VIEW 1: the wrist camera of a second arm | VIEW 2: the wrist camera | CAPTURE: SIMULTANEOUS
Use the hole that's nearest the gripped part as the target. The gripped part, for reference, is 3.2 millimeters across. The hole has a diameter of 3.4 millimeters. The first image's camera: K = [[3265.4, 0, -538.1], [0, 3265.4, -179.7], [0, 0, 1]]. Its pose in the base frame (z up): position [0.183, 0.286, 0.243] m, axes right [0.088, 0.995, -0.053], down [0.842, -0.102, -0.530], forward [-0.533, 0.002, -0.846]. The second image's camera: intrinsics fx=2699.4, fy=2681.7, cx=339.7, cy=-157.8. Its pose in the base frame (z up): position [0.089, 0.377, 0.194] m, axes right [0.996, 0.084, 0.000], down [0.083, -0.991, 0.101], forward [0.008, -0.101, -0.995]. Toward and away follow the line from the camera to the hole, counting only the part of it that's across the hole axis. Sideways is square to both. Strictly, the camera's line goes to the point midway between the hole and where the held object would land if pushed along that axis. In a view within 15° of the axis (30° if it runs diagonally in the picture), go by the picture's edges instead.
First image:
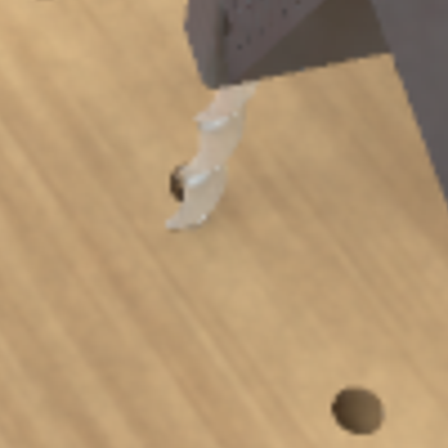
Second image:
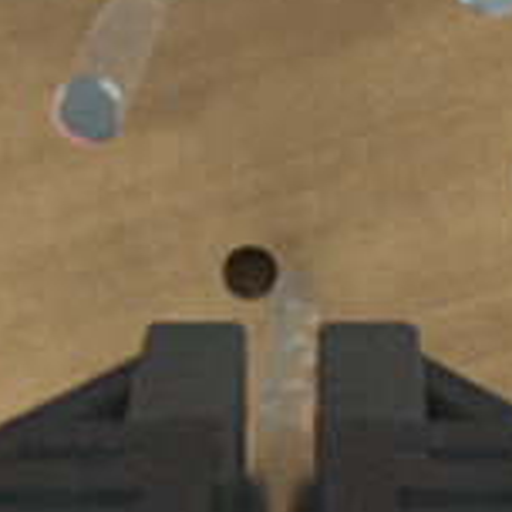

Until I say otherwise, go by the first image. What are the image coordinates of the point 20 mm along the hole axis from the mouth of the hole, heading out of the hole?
(236, 49)
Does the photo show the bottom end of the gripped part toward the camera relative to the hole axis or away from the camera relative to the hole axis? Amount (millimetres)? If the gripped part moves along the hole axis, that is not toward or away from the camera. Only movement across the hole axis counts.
Toward, 2.9 mm
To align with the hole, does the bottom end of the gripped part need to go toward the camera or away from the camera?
Away
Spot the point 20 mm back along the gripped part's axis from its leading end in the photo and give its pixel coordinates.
(230, 88)
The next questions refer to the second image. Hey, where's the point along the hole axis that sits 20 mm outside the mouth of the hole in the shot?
(237, 371)
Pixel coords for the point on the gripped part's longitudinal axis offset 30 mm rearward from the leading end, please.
(284, 457)
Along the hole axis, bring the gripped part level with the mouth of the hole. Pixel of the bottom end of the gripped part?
(294, 293)
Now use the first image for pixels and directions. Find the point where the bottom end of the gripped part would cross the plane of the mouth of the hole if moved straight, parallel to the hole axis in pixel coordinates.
(187, 222)
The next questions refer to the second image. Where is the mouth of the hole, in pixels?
(250, 272)
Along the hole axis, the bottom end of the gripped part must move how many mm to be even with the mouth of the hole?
0.1 mm
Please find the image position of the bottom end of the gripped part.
(294, 294)
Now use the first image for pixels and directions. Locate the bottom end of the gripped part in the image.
(187, 221)
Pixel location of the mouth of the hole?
(194, 185)
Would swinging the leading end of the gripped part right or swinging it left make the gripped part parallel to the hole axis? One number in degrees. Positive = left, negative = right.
0
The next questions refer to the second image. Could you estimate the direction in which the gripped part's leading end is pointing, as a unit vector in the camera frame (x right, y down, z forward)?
[0.00, -0.10, 0.99]
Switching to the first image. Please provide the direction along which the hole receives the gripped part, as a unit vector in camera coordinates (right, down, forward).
[0.05, 0.53, 0.85]
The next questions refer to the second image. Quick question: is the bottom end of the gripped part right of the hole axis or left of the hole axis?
Right
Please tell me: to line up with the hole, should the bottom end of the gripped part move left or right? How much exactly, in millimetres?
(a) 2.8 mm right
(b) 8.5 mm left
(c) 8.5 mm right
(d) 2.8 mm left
d
